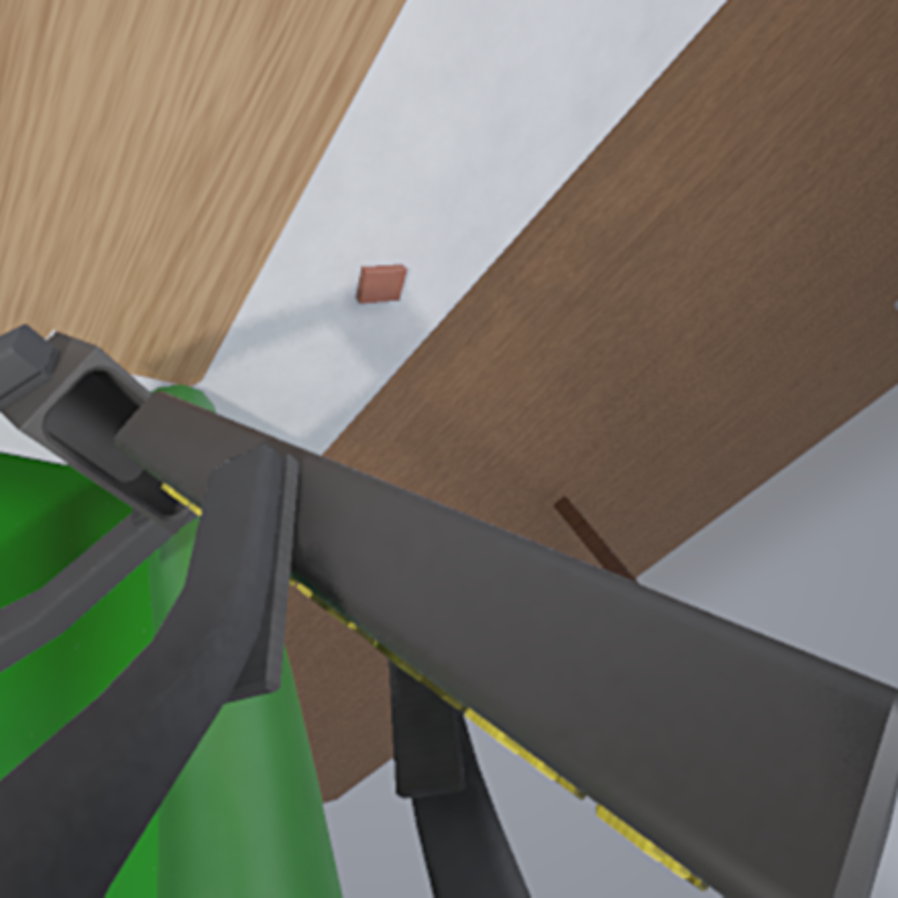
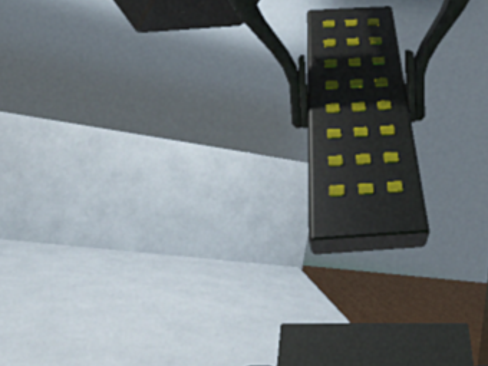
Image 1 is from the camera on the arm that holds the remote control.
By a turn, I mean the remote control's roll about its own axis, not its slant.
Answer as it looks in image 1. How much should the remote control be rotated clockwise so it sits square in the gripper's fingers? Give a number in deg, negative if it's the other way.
0
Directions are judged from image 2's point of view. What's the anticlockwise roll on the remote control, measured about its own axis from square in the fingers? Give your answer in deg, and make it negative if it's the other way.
0
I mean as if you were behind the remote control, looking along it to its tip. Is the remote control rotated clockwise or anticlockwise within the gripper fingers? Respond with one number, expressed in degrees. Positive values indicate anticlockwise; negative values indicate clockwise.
0
